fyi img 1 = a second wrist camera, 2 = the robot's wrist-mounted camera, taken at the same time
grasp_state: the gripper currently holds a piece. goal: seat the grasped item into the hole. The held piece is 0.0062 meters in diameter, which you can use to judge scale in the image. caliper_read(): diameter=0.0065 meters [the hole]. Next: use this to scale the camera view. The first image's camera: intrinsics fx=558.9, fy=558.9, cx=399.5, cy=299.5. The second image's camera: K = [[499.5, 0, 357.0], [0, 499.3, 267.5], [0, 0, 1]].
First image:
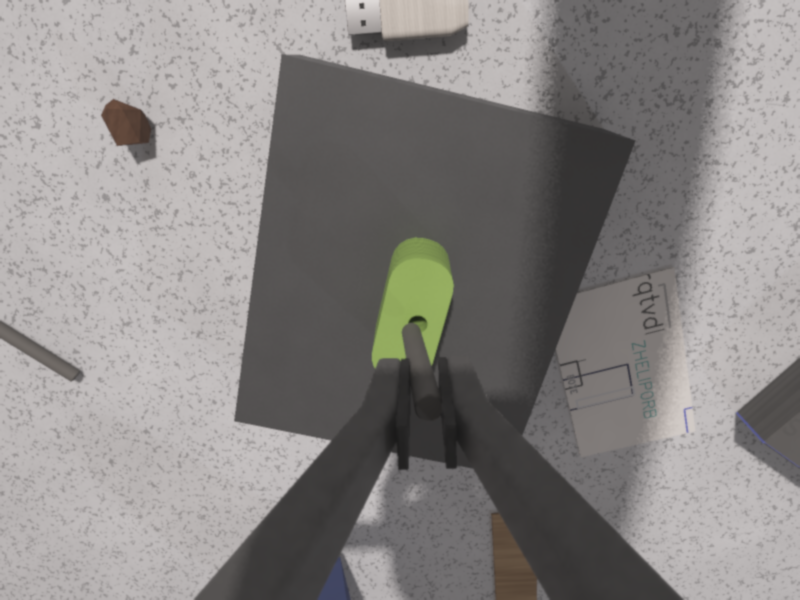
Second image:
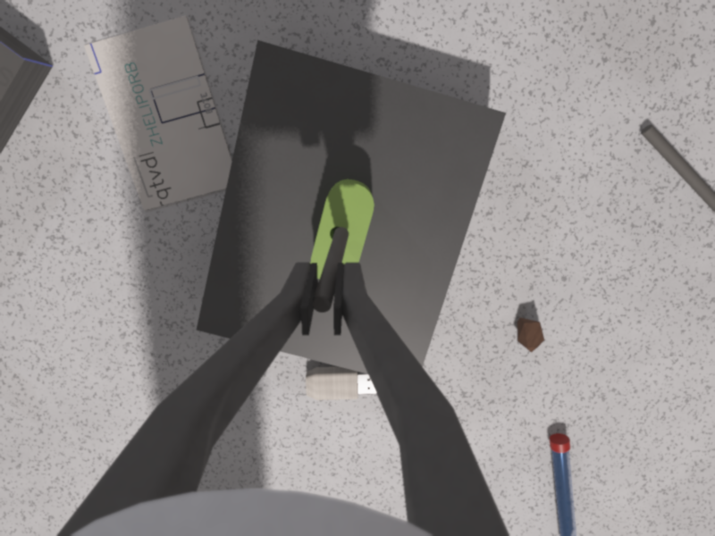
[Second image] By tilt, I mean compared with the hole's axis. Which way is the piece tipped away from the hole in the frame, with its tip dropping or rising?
rising
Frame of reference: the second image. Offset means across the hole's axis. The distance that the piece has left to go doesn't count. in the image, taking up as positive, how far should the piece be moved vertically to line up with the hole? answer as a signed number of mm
-1 mm
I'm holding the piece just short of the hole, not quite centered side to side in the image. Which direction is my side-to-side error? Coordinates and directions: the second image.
Rightward.
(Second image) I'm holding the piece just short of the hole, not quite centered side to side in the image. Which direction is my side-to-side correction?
Leftward.
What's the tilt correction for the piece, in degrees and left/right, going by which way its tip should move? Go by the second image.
4° left
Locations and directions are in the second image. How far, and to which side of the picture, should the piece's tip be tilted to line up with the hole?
4° to the left
